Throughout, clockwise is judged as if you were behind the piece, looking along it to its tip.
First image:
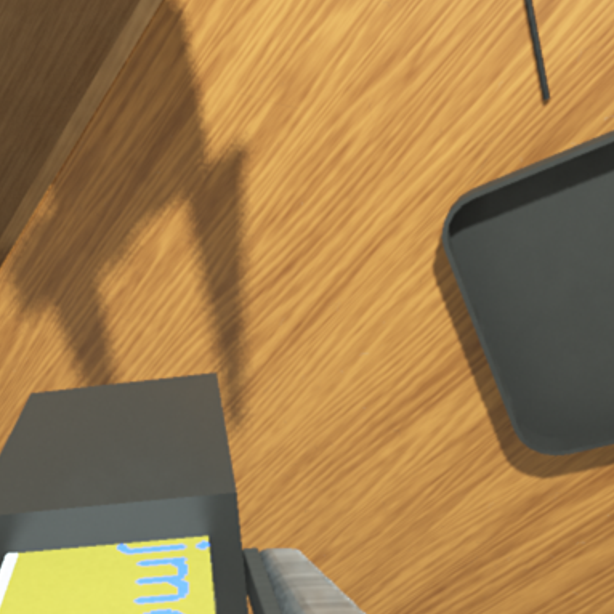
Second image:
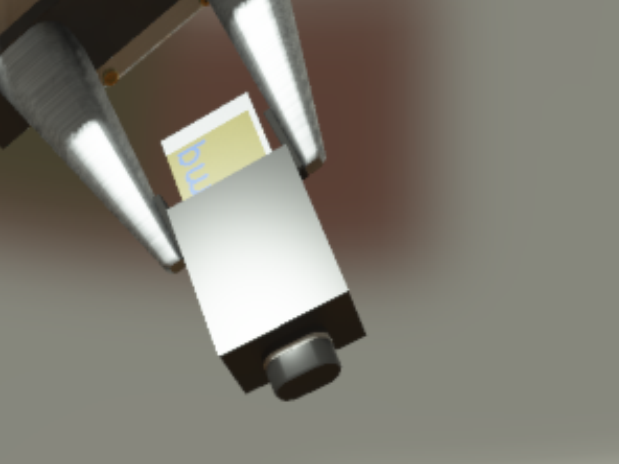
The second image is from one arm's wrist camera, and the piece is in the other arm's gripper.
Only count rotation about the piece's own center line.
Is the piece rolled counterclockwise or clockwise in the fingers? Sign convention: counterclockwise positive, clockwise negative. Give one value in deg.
6
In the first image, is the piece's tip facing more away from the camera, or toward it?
Away
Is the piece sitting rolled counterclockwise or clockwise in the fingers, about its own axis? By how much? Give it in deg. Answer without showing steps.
Counterclockwise, 6°
